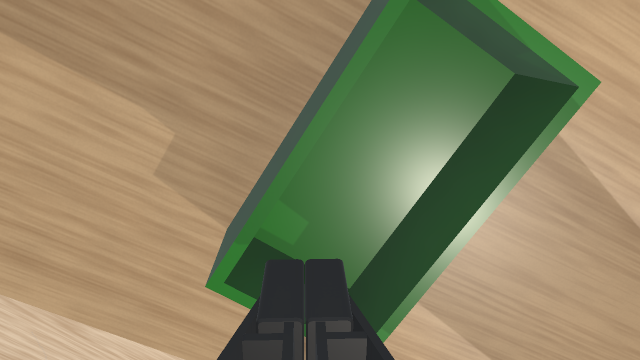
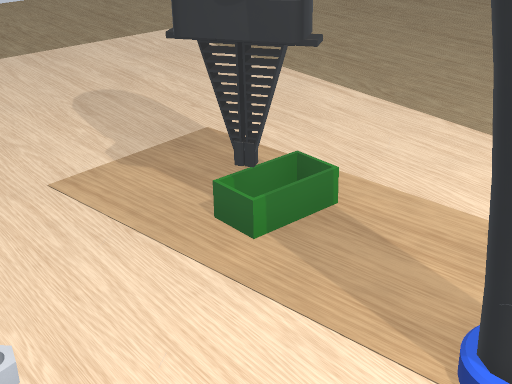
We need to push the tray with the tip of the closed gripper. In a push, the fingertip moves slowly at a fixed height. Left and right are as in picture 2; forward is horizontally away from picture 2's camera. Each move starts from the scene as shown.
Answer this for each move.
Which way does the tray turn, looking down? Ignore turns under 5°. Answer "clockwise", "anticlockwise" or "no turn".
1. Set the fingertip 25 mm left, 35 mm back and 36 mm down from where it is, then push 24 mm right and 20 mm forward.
no turn
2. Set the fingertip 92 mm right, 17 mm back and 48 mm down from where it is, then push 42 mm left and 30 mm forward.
anticlockwise
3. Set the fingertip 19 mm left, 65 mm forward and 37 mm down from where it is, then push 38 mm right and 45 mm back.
no turn
